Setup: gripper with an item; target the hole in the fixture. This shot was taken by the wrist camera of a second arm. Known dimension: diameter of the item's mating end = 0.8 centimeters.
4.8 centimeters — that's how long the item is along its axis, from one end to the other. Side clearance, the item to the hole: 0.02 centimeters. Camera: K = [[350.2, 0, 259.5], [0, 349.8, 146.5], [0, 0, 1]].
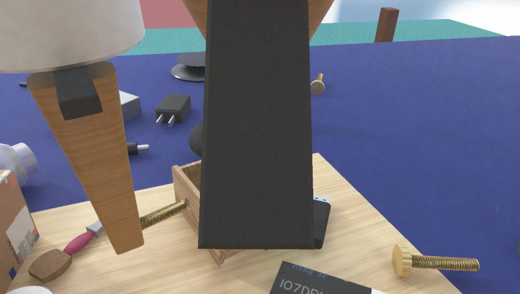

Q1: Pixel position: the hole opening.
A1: [187, 203]
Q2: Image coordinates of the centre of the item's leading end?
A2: [183, 205]
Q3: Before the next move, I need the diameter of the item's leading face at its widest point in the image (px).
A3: 11 px
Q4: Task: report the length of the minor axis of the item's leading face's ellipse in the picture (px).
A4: 7 px
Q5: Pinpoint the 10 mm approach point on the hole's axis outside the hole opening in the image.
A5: [173, 208]
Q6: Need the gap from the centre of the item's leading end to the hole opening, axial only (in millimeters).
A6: 3 mm
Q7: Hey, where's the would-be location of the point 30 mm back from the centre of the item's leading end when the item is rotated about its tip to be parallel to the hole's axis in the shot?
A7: [138, 222]
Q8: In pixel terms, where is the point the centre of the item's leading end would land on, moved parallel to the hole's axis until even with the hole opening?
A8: [187, 203]
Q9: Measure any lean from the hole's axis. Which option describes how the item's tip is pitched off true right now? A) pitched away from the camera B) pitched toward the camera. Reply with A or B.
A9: A
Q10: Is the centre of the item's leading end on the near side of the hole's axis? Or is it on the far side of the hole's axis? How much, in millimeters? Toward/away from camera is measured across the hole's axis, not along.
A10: Can't tell exactly from this view: somewhere between 8 mm to the near side and 3 mm to the far side. I'd look again from closer, or from another side.
